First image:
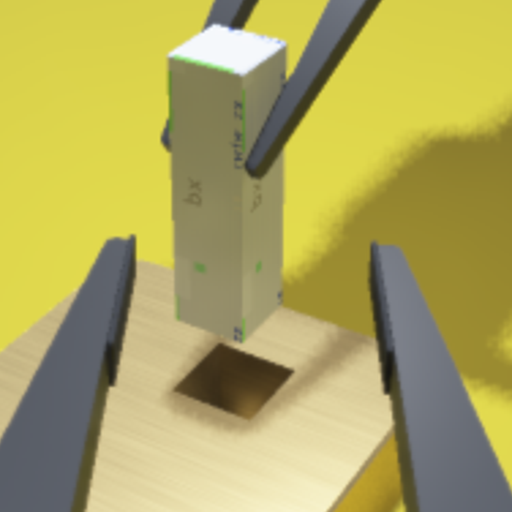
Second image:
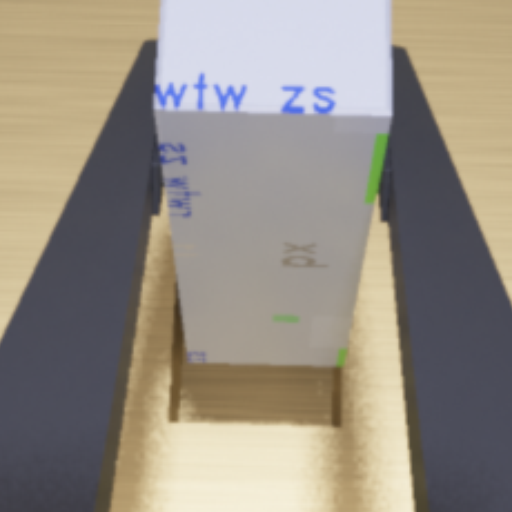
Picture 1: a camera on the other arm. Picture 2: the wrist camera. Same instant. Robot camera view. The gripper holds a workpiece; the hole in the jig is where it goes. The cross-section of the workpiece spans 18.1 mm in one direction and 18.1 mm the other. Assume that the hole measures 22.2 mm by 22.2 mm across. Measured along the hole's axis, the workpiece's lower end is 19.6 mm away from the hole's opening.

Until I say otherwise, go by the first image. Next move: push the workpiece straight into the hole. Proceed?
Yes. It's lined up and straight, so push it straight in.
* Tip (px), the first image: (229, 313)
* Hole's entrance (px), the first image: (234, 380)
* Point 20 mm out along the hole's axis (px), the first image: (233, 313)
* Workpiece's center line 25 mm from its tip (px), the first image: (228, 223)
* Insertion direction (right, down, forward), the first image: [0.00, 0.81, 0.59]
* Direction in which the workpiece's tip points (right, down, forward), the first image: [-0.01, 0.81, 0.59]
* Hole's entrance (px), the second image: (257, 340)
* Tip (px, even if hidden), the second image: (268, 291)
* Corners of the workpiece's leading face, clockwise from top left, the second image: (199, 222), (340, 226), (339, 363), (192, 359)
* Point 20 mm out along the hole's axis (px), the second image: (257, 290)
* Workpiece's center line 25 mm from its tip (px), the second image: (270, 212)
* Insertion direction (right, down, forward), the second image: [-0.01, 0.42, 0.91]
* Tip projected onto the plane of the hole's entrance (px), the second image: (266, 341)
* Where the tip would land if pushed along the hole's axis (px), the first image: (229, 378)
